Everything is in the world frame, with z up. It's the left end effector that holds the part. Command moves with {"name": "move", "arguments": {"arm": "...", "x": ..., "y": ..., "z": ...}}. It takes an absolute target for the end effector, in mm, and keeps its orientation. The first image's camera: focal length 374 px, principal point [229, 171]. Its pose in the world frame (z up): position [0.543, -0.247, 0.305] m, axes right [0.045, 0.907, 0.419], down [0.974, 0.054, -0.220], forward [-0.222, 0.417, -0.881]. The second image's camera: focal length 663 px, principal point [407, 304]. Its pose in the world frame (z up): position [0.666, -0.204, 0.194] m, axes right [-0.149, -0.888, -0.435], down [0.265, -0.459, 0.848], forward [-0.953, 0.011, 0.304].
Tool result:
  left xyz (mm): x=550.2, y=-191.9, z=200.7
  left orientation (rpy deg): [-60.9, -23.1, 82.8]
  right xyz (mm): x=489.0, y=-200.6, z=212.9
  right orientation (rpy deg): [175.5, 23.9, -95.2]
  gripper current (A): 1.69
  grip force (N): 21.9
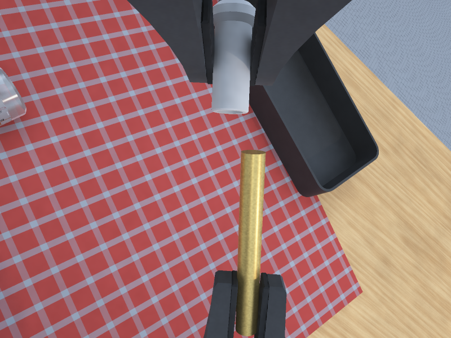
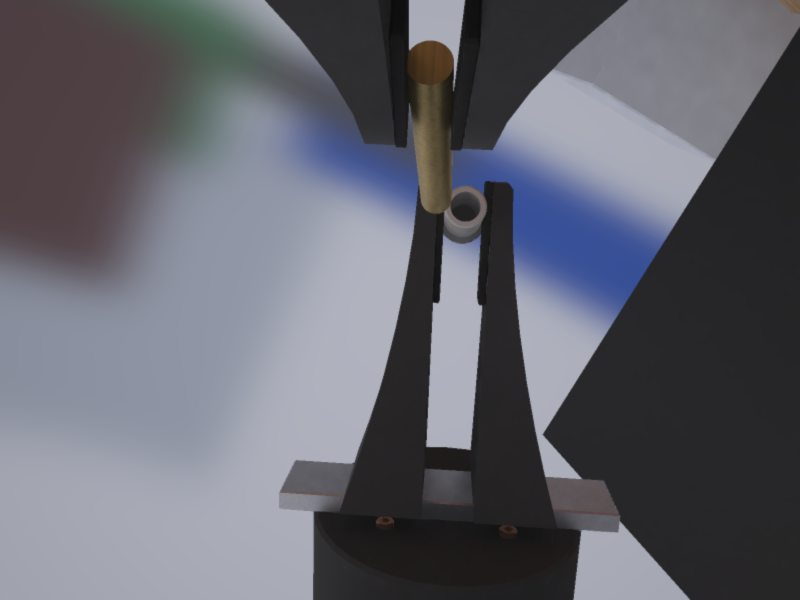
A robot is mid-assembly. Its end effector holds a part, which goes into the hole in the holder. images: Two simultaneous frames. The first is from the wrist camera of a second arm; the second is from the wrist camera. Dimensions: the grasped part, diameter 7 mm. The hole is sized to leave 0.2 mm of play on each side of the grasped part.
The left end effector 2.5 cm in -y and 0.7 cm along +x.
{"name": "move", "arguments": {"arm": "left", "x": 557.2, "y": -216.9, "z": 200.7}}
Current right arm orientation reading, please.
[175.5, 23.9, -95.2]
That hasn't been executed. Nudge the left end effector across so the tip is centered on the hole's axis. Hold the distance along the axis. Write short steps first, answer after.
Now at x=550.2, y=-191.9, z=200.7
Move by x=-0.6, y=-6.3, z=-3.0
x: 550.2 - 0.6 = 549.6
y: -191.9 - 6.3 = -198.2
z: 200.7 - 3.0 = 197.7
=> {"name": "move", "arguments": {"arm": "left", "x": 549.6, "y": -198.2, "z": 197.7}}
